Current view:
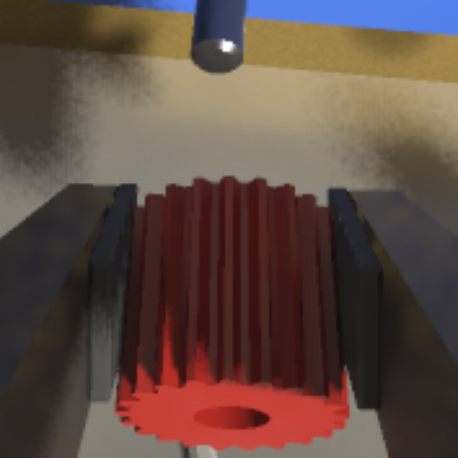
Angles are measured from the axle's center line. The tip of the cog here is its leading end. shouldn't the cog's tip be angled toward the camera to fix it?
no
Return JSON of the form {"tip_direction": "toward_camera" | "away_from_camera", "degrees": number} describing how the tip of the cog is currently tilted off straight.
{"tip_direction": "toward_camera", "degrees": 4}
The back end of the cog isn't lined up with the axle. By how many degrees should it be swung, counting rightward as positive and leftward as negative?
-3°
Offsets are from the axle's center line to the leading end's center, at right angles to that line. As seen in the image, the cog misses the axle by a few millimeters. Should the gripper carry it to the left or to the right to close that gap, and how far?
To the left, 3.5 mm
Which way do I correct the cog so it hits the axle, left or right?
left
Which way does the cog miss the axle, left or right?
right
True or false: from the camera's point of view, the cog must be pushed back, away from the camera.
False
